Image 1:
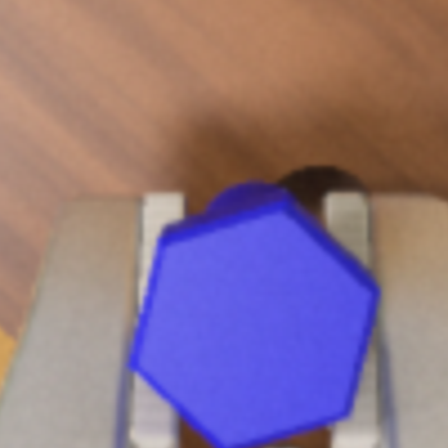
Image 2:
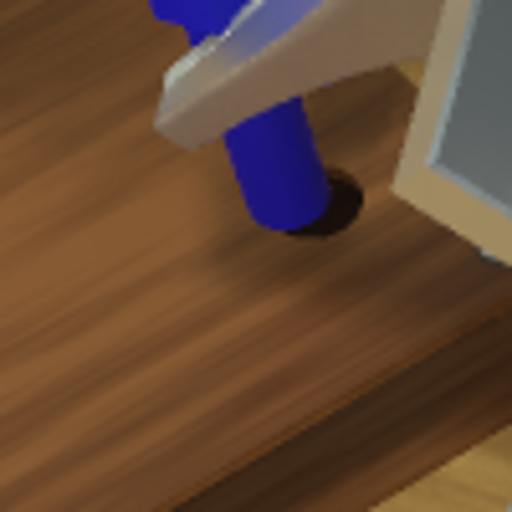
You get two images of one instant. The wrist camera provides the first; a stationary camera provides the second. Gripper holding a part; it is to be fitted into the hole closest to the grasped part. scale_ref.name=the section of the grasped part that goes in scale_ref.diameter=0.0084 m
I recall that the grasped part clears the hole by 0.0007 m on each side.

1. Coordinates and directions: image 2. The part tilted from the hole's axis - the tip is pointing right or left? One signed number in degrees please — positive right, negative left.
3
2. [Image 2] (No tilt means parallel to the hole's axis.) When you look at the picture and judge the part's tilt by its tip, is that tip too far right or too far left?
The tip is too far right.
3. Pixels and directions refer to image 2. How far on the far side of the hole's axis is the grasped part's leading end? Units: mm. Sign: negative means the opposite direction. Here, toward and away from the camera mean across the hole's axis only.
-4.8
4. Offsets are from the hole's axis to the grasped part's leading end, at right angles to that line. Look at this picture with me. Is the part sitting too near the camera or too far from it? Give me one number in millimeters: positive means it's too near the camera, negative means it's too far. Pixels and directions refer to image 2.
+4.8 mm
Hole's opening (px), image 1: (319, 226)
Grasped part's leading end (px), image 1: (254, 237)
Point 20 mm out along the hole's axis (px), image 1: (345, 275)
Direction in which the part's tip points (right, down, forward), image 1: [0.00, -0.05, 1.00]
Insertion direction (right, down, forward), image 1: [-0.04, -0.09, 0.99]
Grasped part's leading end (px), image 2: (288, 197)
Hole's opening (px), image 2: (314, 202)
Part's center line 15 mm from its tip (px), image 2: (254, 96)
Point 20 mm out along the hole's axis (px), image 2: (281, 62)
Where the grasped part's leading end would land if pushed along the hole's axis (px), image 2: (299, 241)
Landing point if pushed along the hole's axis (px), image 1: (251, 223)
